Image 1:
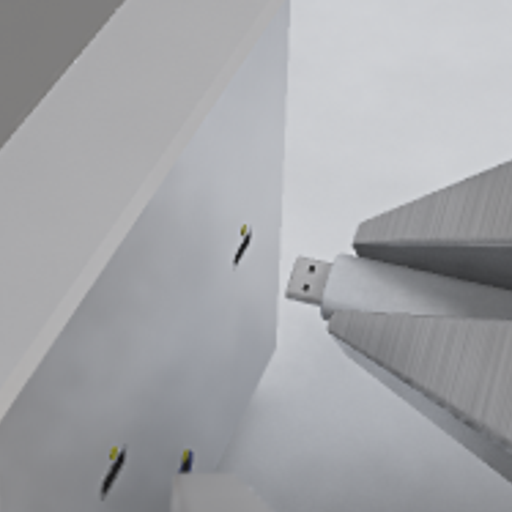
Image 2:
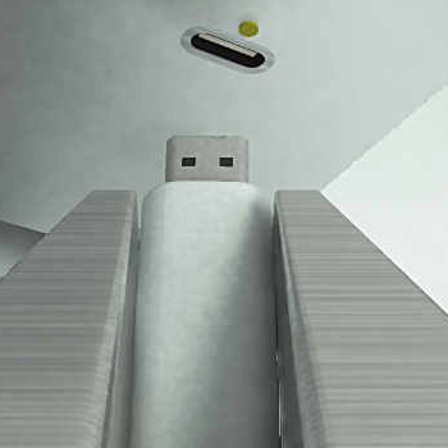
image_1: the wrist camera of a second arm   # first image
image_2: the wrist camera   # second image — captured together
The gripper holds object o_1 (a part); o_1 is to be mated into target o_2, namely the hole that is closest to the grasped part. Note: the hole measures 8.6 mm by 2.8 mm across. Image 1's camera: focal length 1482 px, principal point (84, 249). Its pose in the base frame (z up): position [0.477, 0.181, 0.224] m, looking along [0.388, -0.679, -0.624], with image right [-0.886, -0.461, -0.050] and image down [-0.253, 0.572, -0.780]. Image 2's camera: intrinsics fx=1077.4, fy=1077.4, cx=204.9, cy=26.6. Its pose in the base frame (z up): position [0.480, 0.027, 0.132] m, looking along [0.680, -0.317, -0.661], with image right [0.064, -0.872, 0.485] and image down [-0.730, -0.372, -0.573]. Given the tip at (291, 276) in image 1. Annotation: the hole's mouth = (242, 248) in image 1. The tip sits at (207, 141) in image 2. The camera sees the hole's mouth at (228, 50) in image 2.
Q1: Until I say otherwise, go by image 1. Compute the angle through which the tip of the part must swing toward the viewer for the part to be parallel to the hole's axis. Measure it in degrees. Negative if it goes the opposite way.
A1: 0
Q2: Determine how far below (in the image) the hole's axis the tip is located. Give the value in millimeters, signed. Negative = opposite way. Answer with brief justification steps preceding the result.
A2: Tip at (291, 276), hole at (242, 248)
Gap along the axis ≈ 9.4 mm
Pushed straight in, it lands at (241, 265)
Its miss has a component of 16.4 px toward the bottom of the picture
Scale that way ≈ 5.57 px/mm
Offset = 16.4 / 5.57 = 2.9 mm
Answer: 2.9
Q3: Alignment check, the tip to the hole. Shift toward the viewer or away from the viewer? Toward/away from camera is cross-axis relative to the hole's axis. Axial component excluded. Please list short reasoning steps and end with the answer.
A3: Image 1: tip at (291, 276), hole at (242, 248)
Image 2: tip at (207, 141), hole at (228, 50)
Let g be the gap along the axis, d the offset away from image 1's camera, and s the offset downward in image 1
s ≈ 2.9 mm
In image 1 it looks 9.7 mm out along the axis: 0.97 g + 0.25 d = 9.7
In image 2 it looks 9.2 mm out along the axis: 0.76 g + 0.61 d + 0.22 s = 9.2
Solving: g = 9.4 mm, d = 2.3 mm
Answer: toward
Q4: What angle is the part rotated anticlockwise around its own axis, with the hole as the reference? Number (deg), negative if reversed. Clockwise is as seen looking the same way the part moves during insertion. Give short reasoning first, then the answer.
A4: Across its tip, its midline runs from (285, 297) to (298, 256)
Matched to the hole, that would run from (284, 290) to (298, 263)
So it's rolled about 29° anticlockwise
Answer: 29
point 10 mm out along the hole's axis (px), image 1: (296, 260)
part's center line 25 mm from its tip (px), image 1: (431, 309)
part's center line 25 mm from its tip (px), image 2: (204, 381)
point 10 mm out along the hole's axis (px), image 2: (227, 128)
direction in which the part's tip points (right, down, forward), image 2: [0.01, -0.75, 0.66]
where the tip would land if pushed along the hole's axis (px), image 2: (209, 69)
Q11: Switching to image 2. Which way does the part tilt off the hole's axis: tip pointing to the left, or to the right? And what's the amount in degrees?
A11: 0°
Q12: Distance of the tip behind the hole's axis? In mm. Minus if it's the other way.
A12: 3.1
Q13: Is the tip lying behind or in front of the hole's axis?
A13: behind
